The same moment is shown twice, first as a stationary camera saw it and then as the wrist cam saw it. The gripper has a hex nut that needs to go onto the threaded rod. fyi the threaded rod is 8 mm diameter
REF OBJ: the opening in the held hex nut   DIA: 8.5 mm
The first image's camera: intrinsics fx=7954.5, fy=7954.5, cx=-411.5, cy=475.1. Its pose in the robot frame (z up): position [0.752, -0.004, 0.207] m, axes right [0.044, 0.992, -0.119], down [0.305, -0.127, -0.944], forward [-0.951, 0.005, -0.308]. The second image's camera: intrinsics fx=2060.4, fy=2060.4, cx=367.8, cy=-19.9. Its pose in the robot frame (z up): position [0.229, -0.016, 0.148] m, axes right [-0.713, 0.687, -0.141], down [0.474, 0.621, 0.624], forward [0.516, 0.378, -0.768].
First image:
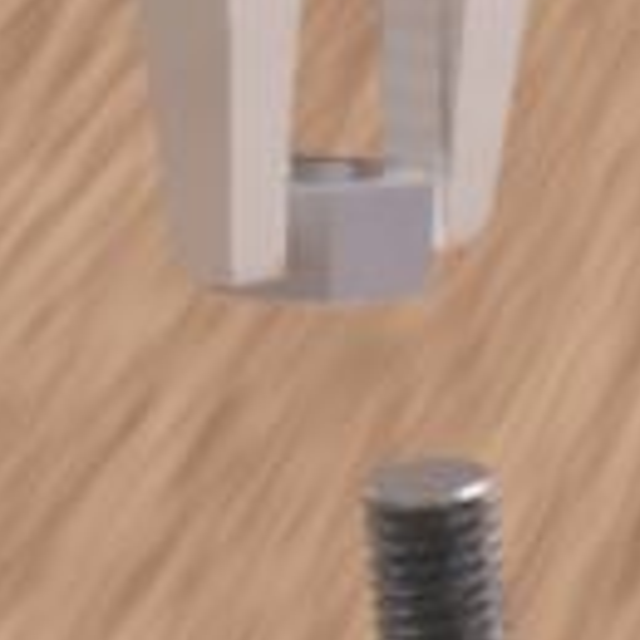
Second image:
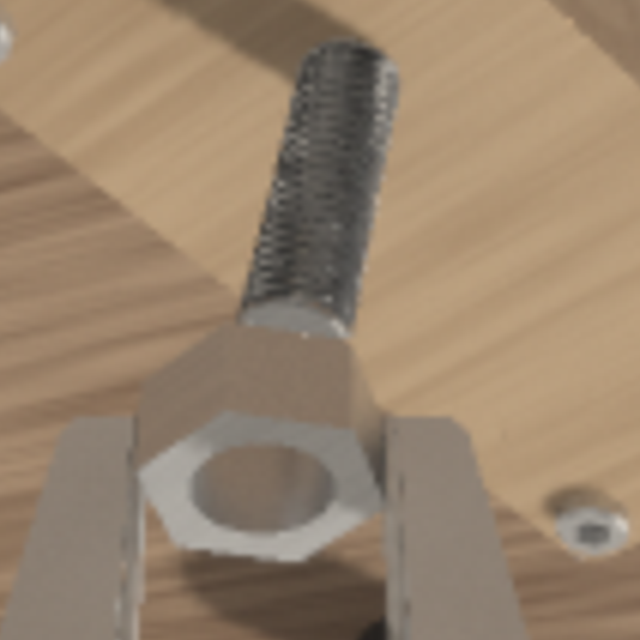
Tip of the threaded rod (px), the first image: (427, 478)
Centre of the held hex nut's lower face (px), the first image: (311, 288)
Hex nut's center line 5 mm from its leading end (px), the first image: (313, 203)
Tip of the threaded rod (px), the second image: (291, 342)
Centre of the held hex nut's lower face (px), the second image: (263, 396)
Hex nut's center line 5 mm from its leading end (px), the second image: (262, 464)
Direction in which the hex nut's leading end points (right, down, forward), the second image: [-0.03, -0.64, 0.77]
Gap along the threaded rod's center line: 11 mm
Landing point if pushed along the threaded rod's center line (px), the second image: (293, 266)
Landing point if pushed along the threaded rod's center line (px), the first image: (328, 461)

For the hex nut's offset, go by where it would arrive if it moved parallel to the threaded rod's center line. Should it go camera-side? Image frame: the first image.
Yes.

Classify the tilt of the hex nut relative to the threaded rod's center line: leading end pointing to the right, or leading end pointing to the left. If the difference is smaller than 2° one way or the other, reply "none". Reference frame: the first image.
Left

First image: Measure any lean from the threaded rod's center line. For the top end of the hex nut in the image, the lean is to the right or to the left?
right

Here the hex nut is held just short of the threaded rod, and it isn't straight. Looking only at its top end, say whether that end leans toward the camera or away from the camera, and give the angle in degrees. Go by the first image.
Away from the camera, 7.6°

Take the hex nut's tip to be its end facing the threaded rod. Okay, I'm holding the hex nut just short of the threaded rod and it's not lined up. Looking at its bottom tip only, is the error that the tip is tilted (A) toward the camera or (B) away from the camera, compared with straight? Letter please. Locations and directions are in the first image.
A
